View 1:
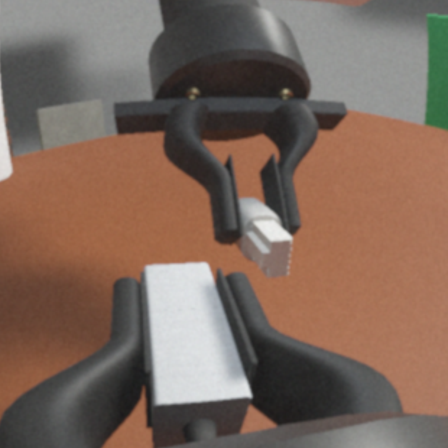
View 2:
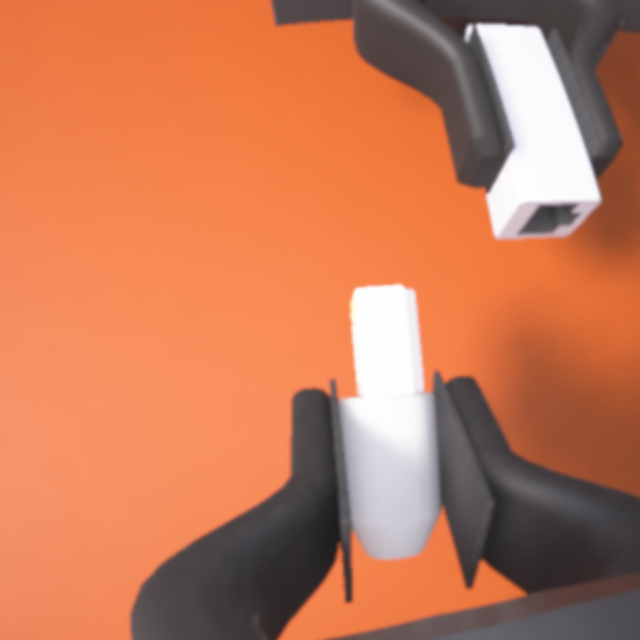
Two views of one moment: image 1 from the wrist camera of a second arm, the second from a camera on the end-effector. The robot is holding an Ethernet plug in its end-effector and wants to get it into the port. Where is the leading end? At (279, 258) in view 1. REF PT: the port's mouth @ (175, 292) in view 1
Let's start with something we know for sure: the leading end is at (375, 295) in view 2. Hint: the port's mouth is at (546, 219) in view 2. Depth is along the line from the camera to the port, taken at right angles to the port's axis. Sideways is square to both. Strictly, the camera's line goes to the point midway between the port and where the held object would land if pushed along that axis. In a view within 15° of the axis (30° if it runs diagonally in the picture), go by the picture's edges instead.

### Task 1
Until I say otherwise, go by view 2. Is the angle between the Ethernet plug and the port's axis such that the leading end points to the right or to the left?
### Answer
Right
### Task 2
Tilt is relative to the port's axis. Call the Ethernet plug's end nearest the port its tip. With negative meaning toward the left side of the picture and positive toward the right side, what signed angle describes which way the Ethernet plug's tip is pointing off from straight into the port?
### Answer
+2°
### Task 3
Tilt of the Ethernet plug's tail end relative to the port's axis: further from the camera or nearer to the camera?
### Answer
Further
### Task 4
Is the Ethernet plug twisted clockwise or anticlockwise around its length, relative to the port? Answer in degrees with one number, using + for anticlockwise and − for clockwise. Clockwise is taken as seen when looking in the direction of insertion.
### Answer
-2
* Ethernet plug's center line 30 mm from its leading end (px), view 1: (247, 222)
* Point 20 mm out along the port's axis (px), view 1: (167, 250)
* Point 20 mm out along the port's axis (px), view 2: (569, 336)
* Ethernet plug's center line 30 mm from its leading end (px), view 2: (390, 495)
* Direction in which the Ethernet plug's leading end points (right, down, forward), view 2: [-0.07, -0.99, 0.14]
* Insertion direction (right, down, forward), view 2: [-0.07, -0.97, 0.23]
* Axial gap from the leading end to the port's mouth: 11 mm
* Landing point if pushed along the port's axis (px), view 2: (367, 227)
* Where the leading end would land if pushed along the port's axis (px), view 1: (294, 281)
